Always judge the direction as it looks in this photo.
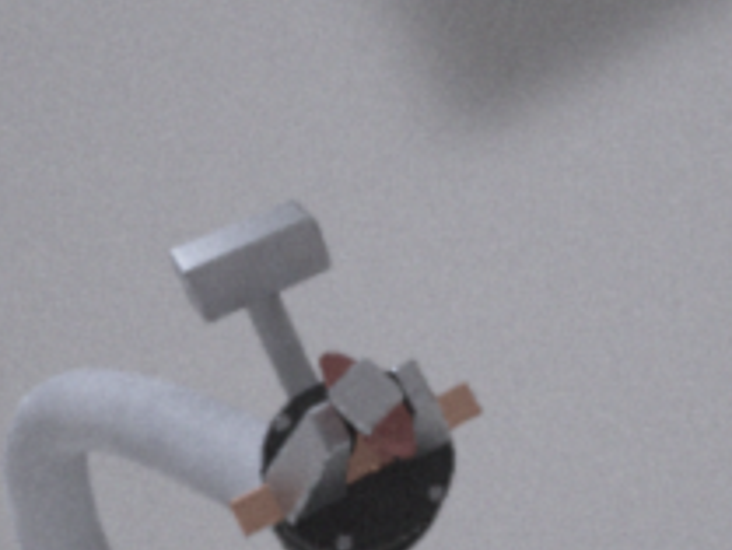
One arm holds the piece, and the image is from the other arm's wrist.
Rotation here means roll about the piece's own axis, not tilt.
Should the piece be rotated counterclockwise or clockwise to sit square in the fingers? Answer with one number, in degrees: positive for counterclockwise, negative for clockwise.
-17

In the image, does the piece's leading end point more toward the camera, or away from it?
Toward
